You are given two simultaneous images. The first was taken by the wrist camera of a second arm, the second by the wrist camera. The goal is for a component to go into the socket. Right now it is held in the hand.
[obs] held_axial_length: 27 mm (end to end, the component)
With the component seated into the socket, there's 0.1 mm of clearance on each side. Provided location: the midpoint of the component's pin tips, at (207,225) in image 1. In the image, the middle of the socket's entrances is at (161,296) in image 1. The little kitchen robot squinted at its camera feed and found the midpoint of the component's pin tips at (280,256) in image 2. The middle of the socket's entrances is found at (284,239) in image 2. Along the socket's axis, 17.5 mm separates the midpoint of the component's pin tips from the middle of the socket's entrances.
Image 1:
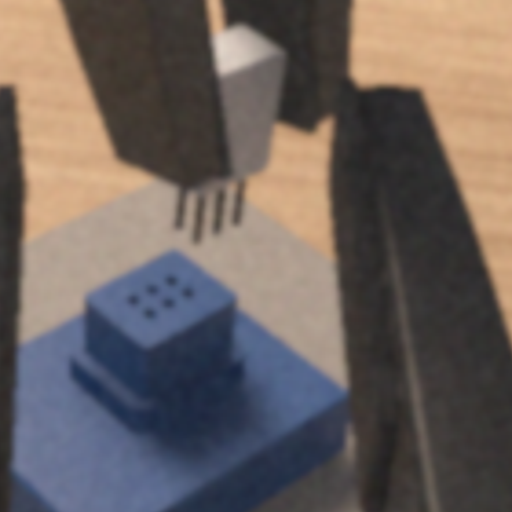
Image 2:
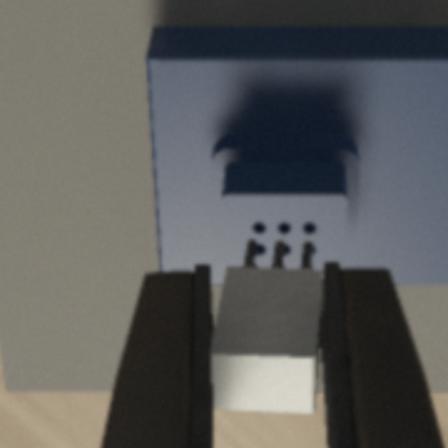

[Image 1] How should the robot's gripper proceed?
Swing the component's back end 3° left and 2° toward the camera, pivoting on its tip. Shift the component 5.7 mm left and 5.5 mm away from the camera. Then guide it straight in.
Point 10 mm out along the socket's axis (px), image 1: (164,240)
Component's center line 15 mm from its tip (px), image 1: (219,130)
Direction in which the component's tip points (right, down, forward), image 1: [-0.10, 0.82, 0.56]
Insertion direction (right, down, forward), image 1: [-0.05, 0.81, 0.59]
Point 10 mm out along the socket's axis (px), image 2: (283,277)
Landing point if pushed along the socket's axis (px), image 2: (282,189)
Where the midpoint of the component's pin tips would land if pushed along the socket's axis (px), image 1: (200,325)
